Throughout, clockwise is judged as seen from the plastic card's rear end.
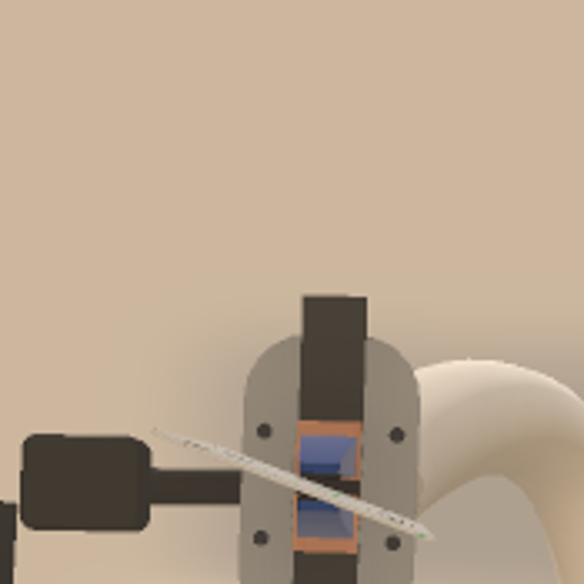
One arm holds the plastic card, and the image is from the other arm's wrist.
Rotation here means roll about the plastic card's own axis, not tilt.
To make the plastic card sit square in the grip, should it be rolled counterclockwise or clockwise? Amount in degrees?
Clockwise, 19°
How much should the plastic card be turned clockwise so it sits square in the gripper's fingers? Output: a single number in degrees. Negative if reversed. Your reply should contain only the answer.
19
